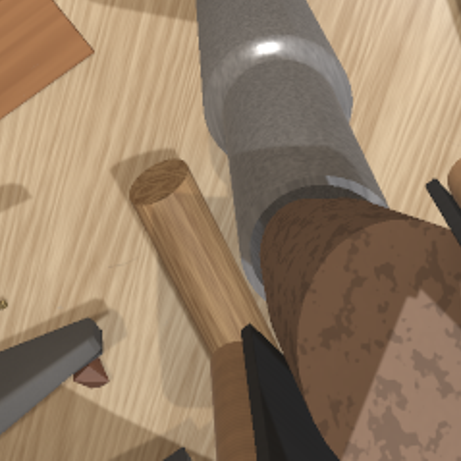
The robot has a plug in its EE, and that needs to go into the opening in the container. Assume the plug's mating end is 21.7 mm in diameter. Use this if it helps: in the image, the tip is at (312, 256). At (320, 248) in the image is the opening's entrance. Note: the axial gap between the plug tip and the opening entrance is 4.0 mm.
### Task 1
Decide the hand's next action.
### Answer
Tilt the plug's tail end 10° to the left and 26° away from the viewer, pivoting on its tip. Shift the plug 1 mm to the right and 2 mm away from the viewer. Then guide it straight in.
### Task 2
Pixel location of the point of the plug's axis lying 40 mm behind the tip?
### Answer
(410, 347)
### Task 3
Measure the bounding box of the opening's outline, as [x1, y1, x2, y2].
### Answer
[250, 185, 390, 310]
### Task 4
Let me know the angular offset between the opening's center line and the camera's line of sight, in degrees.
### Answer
39°
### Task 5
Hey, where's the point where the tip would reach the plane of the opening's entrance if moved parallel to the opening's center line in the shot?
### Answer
(307, 238)
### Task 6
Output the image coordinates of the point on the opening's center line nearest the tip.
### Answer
(325, 267)
